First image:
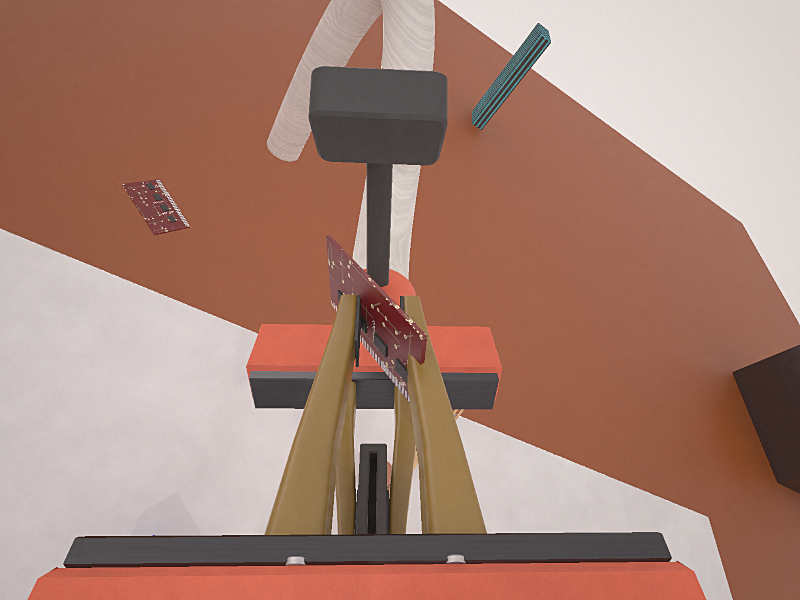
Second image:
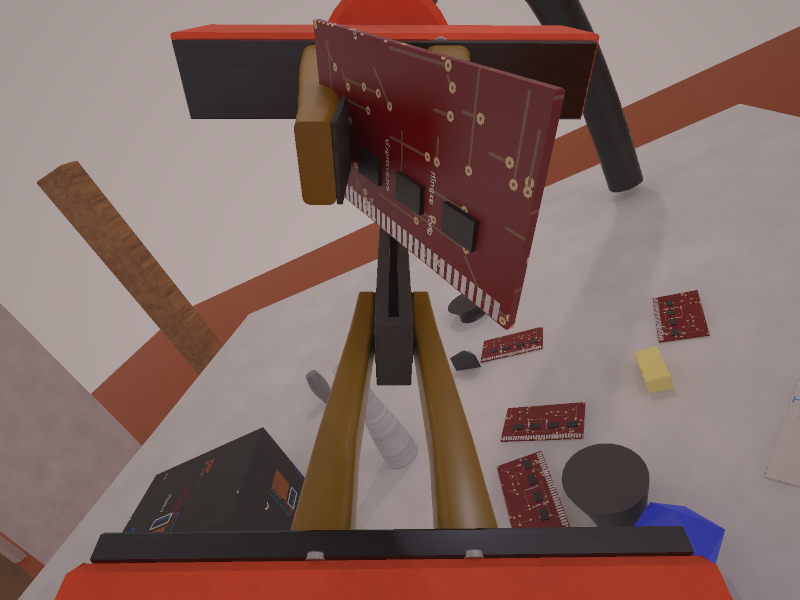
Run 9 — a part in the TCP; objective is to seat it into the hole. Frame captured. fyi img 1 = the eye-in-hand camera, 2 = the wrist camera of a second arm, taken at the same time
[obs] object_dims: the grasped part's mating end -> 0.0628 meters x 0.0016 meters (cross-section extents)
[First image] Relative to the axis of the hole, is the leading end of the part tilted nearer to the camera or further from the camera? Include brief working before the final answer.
Leading end at [370, 351]
30 mm back along its center line: [370, 290]
If it were straight, that would be at [370, 294]
The difference has a component of 4.1 px further from the camera
At about 2.02 px/mm, that's 4.1 / 2.02 = 2.0 mm
Its tail end leans asin(2.0 / 30) = 4° that way, so its leading end points nearer to the camera
Answer: nearer

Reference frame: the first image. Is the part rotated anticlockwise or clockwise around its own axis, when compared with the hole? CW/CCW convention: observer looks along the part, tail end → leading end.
anticlockwise

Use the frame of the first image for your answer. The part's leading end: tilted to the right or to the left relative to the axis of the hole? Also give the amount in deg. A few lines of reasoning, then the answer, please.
Leading end at [370, 351]
30 mm back along its center line: [370, 290]
If it were straight, that would be at [370, 294]
The difference has a component of 0.1 px to the right
At about 2.96 px/mm, that's 0.1 / 2.96 = 0.0 mm
Its tail end leans asin(0.0 / 30) = 0° that way
Answer: 0 deg

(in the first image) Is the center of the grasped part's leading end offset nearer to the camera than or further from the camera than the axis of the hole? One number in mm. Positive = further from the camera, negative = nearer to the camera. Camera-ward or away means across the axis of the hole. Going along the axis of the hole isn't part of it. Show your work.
The first image: leading end at [370, 351], hole at [371, 537]
The second image: leading end at [401, 240], hole at [393, 260]
Let g be the gap along the axis, d the offset away from the first image's camera, and s the offset to the right in the first image
s ≈ 0.2 mm
In the first image it looks 63.2 mm out along the axis: 0.31 g + 0.95 d = 63.2
In the second image it looks 3.9 mm out along the axis: 0.87 g - 0.5 d - 0.02 s = 3.9
Solving: g = 36.0 mm, d = 54.8 mm
Answer: 54.8

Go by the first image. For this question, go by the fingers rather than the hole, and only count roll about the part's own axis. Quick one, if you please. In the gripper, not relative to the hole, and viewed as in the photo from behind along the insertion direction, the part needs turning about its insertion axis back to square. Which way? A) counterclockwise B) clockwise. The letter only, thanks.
B

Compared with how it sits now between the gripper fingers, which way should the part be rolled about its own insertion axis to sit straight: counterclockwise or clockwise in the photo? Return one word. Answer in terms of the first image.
clockwise
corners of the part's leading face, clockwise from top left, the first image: [332, 307], [336, 306], [417, 406], [413, 408]
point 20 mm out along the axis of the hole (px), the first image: [371, 516]
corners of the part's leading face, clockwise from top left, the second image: [331, 187], [336, 185], [508, 323], [501, 327]
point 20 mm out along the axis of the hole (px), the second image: [393, 205]
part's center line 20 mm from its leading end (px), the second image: [401, 141]
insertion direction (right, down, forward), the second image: [0.00, 0.82, 0.57]
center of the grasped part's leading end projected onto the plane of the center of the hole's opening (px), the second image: [400, 370]
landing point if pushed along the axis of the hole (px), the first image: [370, 403]
